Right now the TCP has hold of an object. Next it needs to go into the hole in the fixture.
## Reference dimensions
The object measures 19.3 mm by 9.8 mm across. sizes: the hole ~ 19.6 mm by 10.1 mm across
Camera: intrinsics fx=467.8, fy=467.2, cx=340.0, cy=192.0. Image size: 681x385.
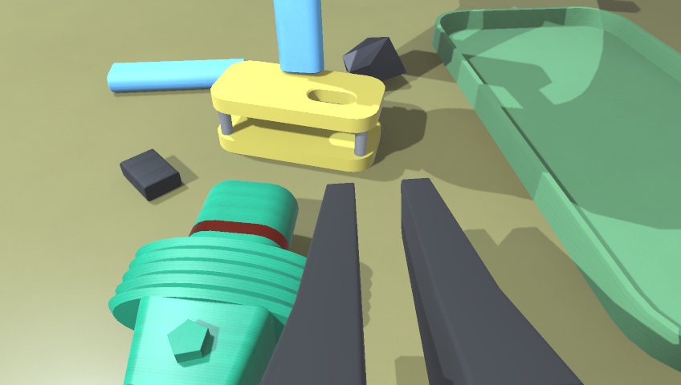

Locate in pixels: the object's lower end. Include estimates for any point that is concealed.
(302, 69)
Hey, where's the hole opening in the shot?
(331, 95)
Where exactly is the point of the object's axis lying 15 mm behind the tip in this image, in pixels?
(299, 34)
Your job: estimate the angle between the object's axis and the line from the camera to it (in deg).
71
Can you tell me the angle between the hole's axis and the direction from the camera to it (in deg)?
60
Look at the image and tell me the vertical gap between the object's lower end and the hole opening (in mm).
1
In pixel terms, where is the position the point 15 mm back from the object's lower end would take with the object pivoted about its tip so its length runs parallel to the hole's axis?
(301, 36)
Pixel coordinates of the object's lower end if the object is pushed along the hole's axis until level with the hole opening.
(302, 72)
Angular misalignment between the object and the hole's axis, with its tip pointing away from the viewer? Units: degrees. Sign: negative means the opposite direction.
-8
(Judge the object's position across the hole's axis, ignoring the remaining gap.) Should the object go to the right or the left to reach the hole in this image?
The right
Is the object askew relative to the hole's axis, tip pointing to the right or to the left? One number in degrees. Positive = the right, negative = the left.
3
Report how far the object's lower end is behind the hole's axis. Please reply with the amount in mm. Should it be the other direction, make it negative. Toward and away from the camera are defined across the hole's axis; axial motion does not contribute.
20
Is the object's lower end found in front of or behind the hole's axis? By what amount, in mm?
20 mm behind
